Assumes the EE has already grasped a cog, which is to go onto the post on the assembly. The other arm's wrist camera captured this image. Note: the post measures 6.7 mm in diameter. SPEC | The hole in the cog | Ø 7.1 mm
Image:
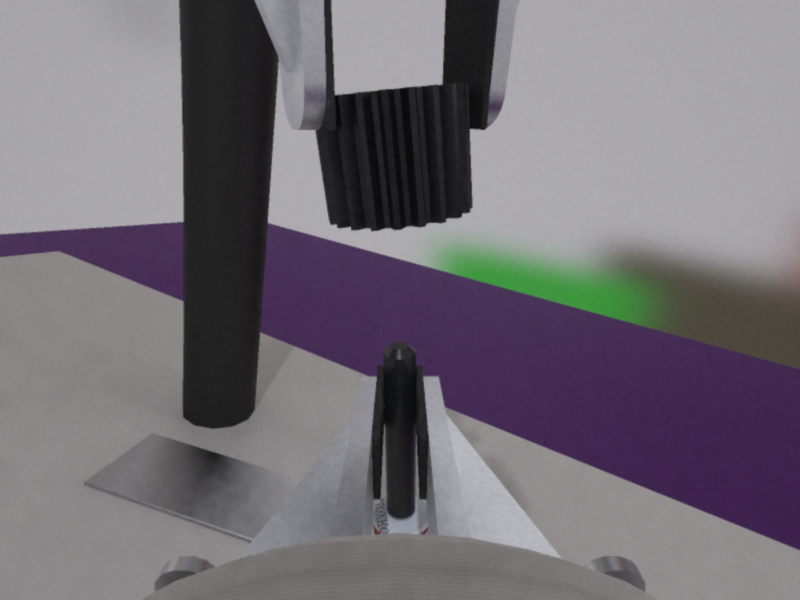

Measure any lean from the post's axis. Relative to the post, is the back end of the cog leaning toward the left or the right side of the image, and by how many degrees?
Toward the left side, 5 degrees

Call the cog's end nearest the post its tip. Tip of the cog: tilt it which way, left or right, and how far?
5° to the left
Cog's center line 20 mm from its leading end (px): [389, 93]
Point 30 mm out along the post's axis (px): [397, 195]

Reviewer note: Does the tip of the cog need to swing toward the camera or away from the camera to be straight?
The tip needs to swing 2° toward the camera.
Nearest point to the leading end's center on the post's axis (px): [397, 211]
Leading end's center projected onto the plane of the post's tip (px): [401, 348]
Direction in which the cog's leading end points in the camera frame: [0.09, 0.92, 0.37]

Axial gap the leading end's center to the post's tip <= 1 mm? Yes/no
No
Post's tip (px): [399, 345]
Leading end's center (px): [400, 212]
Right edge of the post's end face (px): [408, 345]

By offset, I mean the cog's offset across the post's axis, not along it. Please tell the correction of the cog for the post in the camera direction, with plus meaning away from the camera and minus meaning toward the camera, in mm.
+1 mm

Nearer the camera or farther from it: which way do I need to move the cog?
Farther from it.
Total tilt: 5°
